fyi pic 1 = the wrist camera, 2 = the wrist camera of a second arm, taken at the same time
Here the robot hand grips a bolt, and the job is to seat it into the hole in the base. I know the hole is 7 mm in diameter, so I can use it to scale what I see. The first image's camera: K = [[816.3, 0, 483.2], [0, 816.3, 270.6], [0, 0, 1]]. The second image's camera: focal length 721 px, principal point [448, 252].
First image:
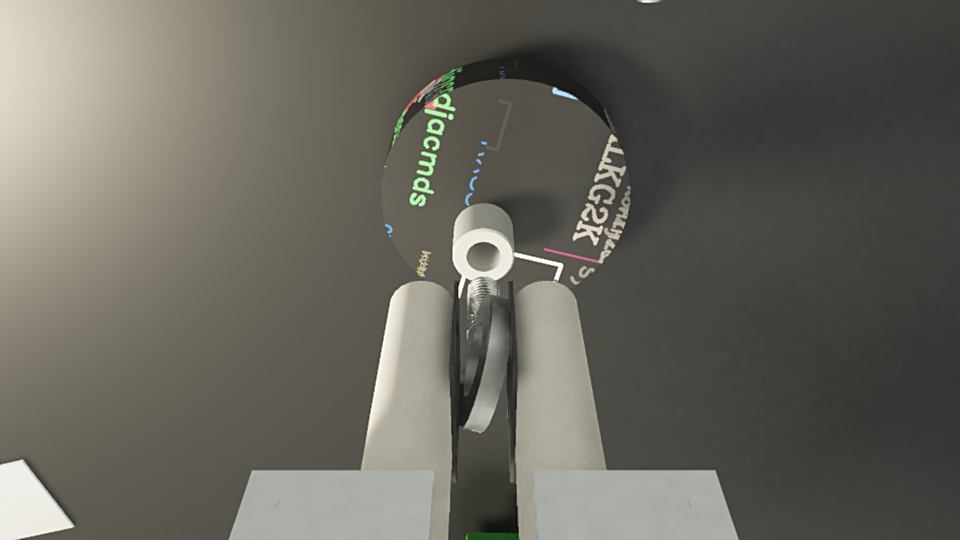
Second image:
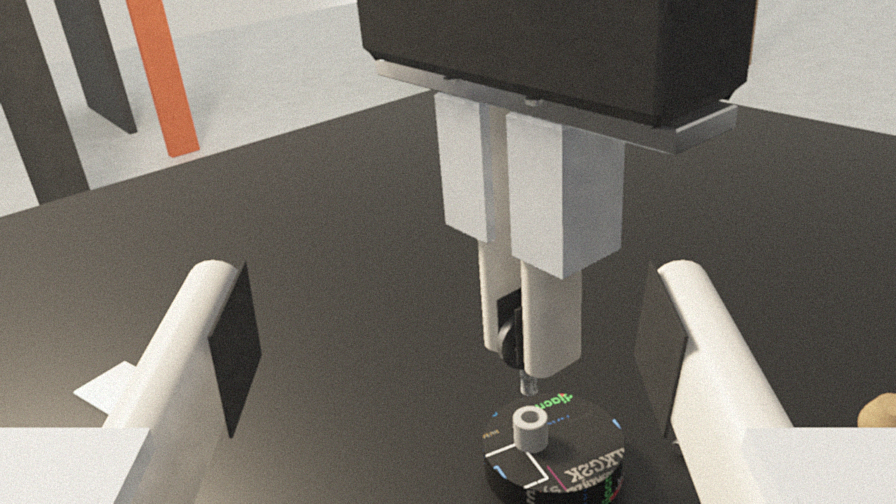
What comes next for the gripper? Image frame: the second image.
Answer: It's lined up and straight, so guide it straight in.
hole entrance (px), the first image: [483, 256]
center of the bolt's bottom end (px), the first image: [483, 288]
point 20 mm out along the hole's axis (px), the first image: [483, 312]
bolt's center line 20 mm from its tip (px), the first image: [483, 353]
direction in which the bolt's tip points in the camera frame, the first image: [0.00, -0.51, 0.86]
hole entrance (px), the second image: [530, 416]
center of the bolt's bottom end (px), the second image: [529, 390]
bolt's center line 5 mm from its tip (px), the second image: [529, 379]
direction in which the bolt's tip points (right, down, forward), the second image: [0.08, 0.88, 0.47]
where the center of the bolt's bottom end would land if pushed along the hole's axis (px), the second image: [530, 416]
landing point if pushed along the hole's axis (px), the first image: [483, 256]
